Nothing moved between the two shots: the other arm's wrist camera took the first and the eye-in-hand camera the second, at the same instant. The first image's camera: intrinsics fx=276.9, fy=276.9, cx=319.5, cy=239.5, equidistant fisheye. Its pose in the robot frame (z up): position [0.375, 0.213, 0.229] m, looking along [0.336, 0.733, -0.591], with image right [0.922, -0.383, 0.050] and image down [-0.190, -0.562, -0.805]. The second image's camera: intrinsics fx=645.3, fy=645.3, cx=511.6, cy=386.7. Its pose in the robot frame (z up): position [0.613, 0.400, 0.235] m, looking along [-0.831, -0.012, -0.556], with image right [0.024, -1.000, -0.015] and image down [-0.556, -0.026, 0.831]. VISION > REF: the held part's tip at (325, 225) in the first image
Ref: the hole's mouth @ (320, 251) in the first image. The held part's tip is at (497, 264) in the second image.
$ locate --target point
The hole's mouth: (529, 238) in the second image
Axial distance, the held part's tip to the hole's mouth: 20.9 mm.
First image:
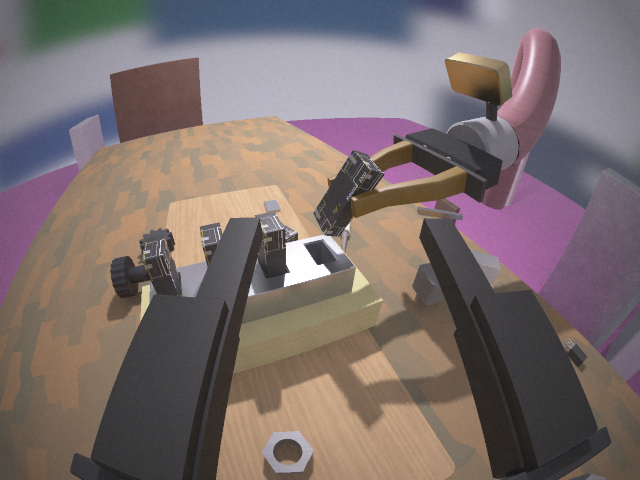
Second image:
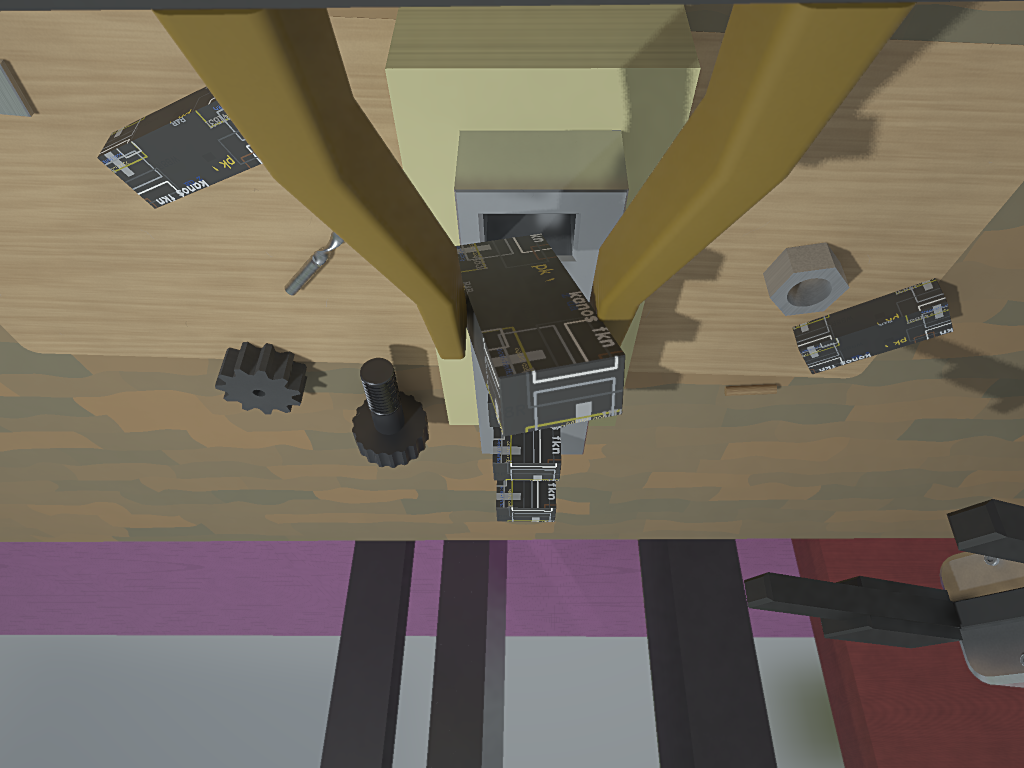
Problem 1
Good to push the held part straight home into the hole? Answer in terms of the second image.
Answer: Not yet. Tilt the held part's back end 13° to the left and 21° away from the viewer, pivoting on its leading end. Move the held part 10 mm to the right and 8 mm away from the viewer. Then push it straight in.
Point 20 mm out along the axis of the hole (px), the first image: (321, 233)
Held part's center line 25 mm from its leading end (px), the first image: (339, 204)
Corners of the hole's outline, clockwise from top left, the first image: (304, 244), (322, 240), (337, 259), (318, 264)
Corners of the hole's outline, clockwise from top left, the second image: (482, 216), (576, 217), (572, 258), (485, 258)
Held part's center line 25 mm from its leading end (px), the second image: (515, 301)
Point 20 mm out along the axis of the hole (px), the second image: (529, 282)
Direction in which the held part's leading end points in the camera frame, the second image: [-0.22, -0.56, 0.80]
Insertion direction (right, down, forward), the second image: [0.01, -0.83, 0.56]
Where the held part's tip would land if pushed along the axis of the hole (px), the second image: (499, 218)
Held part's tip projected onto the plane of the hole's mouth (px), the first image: (324, 243)

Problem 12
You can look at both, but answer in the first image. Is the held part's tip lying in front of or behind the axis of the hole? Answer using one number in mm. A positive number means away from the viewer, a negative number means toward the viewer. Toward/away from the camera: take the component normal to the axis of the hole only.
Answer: +13

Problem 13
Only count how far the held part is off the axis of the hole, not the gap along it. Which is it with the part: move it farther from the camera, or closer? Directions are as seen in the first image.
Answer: Move it closer to the camera, 13 mm.

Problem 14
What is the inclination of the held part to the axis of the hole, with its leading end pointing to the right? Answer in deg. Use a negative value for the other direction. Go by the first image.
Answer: -25

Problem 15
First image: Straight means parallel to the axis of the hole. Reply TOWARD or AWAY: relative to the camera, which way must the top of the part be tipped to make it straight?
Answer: AWAY
